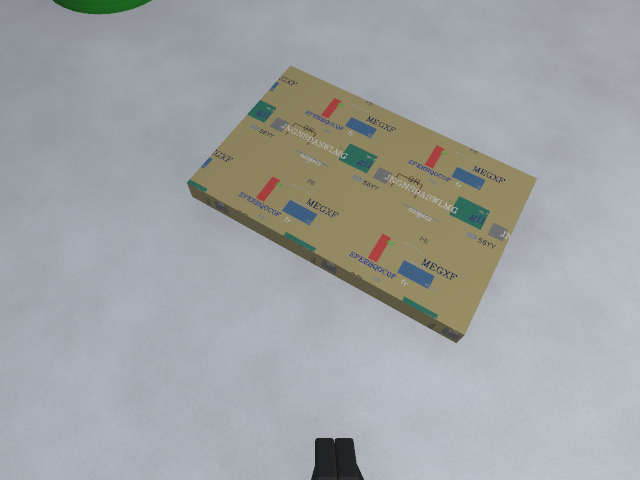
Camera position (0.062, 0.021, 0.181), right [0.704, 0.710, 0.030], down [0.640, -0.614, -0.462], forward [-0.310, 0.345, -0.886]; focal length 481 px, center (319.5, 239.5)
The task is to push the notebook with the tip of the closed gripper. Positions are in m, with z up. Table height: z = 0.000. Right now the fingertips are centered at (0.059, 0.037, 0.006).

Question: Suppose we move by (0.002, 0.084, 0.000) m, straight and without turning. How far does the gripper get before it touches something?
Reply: About 0.055 m
